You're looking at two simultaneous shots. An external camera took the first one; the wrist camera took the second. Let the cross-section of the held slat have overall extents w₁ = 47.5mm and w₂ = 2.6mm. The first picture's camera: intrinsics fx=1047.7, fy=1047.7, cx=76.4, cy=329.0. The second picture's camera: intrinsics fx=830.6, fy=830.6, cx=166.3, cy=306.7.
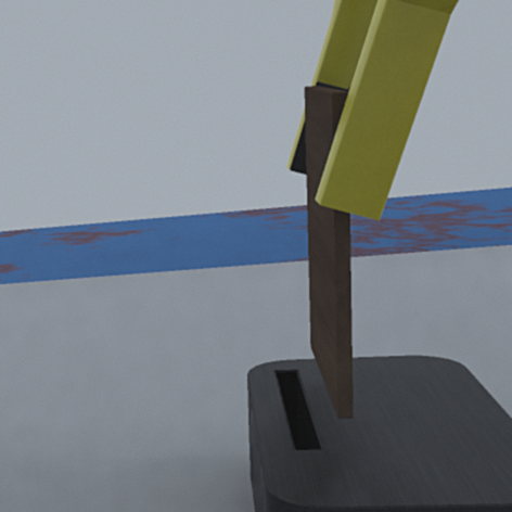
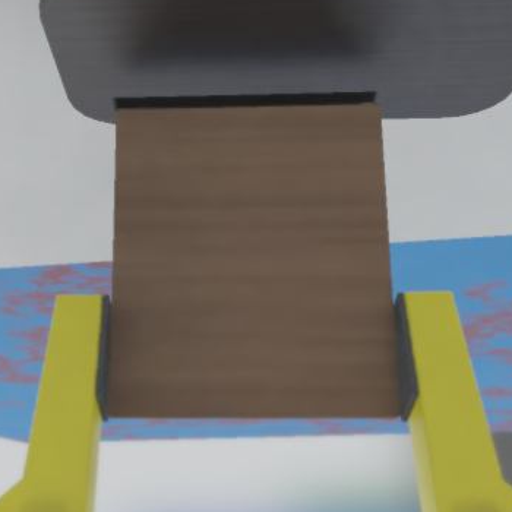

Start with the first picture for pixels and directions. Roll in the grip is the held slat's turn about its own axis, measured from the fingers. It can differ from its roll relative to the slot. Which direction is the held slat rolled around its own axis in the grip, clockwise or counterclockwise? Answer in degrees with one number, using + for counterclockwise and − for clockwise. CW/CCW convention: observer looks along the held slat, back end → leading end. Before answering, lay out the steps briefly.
Across its leading end, its midline runs from (322,379) to (336,378)
Square in the fingers, that would run from (322,379) to (336,378)
So it's rolled about 0°
So: 0
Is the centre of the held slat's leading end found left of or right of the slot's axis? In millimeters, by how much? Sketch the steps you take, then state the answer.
Leading end at (329,379), slot at (296,405)
Gap along the axis ≈ 5.2 mm
Pushed straight in, it lands at (329,404)
Its miss has a component of 33.5 px right
Scale that way ≈ 5.15 px/mm
Offset = 33.5 / 5.15 = 6.5 mm
So: 6.5 mm right
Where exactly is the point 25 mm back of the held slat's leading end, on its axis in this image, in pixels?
(327,254)
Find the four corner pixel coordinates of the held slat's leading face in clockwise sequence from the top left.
(310,348), (322,347), (353,418), (337,418)
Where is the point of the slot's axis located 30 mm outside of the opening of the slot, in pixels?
(293,256)
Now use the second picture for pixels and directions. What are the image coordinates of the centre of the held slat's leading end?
(246,109)
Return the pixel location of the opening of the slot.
(244,101)
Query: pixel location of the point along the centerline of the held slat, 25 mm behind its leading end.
(249,240)
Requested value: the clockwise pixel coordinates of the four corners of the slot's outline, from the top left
(114,98), (377,92), (372,104), (117,110)
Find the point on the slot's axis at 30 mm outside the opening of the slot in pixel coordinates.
(246,250)
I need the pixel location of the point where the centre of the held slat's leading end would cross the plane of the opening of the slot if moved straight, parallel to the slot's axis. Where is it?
(246,84)
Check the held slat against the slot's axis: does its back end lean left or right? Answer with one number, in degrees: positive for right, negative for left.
0
